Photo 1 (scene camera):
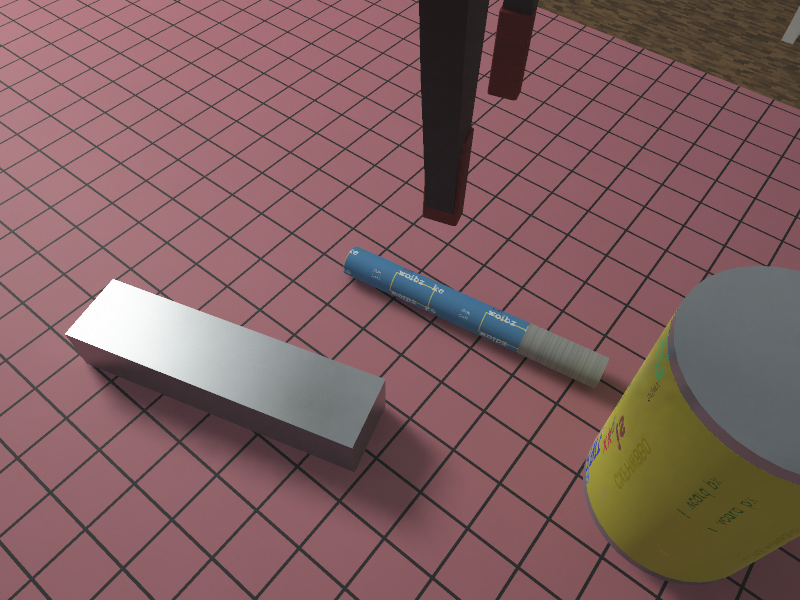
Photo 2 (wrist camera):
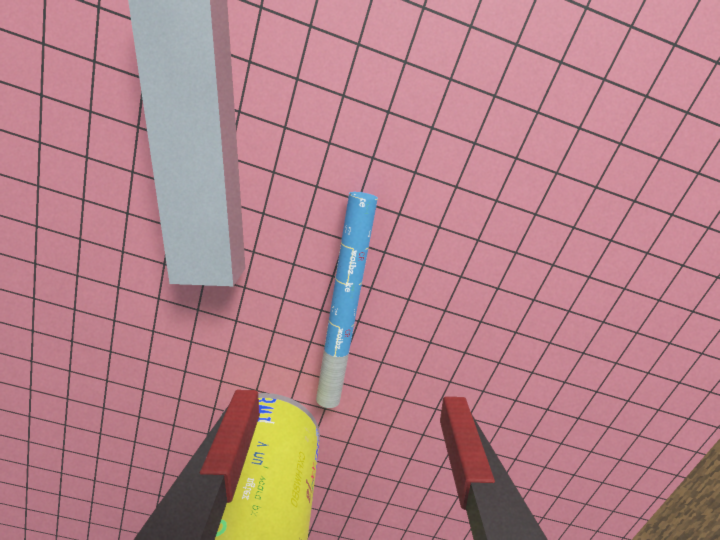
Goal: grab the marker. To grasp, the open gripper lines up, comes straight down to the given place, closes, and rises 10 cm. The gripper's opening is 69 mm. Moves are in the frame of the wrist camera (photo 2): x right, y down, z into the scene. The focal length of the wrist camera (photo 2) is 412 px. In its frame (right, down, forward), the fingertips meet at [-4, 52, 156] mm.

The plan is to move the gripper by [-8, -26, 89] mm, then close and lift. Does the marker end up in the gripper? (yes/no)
no

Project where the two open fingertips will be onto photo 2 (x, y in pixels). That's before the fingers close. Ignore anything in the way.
[281, 311] and [397, 315]

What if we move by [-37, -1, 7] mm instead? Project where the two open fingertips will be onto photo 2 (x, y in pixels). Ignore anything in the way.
[170, 395] and [345, 400]

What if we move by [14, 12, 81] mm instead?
[317, 378] and [437, 382]

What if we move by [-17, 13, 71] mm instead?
[260, 384] and [385, 388]

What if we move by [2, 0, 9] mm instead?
[268, 396] and [440, 401]

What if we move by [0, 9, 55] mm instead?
[285, 385] and [420, 390]

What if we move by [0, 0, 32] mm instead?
[276, 380] and [427, 385]
